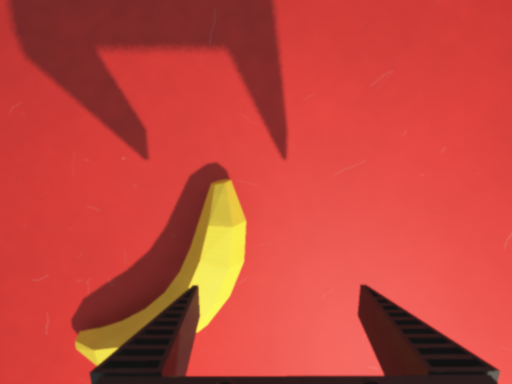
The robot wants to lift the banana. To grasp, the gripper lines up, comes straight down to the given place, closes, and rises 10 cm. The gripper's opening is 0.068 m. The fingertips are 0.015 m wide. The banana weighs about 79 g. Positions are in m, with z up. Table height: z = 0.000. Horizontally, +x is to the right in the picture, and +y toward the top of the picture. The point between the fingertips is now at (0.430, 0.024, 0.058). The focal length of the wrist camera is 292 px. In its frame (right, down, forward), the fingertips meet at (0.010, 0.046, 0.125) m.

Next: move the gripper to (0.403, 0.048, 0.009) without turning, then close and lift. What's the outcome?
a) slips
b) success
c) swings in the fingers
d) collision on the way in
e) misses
b

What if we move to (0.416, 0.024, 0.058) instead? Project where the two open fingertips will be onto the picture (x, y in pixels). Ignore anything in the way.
(165, 300) and (324, 300)

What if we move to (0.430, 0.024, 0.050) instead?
(202, 290) and (352, 289)

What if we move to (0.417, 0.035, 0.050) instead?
(172, 268) and (325, 268)

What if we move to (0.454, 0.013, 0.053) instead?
(255, 313) and (404, 313)

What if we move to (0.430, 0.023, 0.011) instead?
(214, 252) and (330, 252)

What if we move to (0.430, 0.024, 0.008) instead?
(215, 249) and (329, 249)

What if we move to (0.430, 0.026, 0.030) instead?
(209, 263) and (340, 263)
